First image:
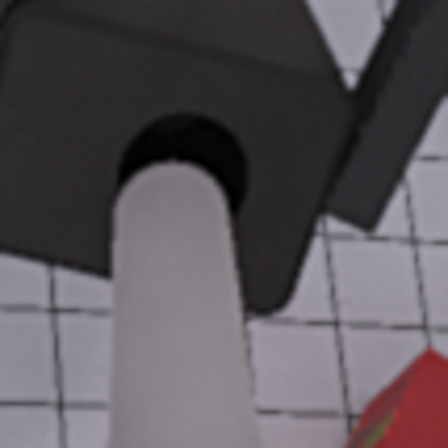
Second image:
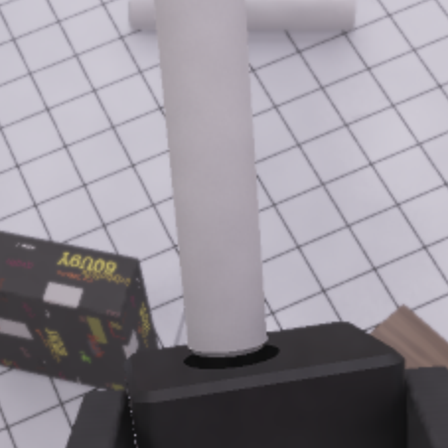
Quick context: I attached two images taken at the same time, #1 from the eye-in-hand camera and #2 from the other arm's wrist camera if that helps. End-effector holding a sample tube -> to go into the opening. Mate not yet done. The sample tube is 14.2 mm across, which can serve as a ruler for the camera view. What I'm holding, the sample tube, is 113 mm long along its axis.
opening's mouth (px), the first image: (182, 179)
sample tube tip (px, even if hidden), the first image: (170, 216)
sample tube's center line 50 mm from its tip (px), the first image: (179, 370)
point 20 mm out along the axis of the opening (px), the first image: (191, 233)
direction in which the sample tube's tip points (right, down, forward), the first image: [0.07, -0.50, 0.87]
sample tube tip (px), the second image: (227, 347)
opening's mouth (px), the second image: (231, 355)
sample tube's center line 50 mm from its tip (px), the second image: (202, 38)
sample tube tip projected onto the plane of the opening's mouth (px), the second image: (228, 349)
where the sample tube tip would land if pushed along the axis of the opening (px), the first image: (170, 216)
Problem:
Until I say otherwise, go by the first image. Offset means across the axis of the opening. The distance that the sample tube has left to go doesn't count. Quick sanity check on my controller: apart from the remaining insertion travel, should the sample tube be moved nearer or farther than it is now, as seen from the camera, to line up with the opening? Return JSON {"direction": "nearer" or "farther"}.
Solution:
{"direction": "nearer"}
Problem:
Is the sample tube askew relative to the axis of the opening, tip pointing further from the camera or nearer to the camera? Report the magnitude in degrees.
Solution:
further, 1 degree
